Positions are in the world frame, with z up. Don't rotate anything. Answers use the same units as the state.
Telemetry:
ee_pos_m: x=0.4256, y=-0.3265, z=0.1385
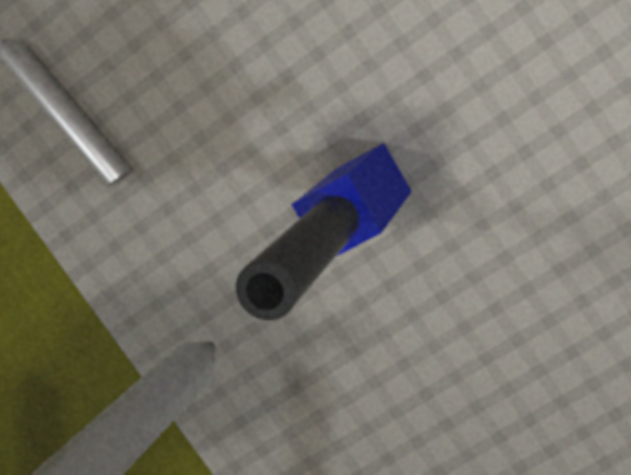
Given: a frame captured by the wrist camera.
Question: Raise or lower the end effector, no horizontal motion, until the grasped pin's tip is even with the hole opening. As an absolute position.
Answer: x=0.4256, y=-0.3265, z=0.1191

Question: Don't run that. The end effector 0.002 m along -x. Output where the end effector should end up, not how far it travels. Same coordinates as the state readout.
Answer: x=0.4236, y=-0.3265, z=0.1385
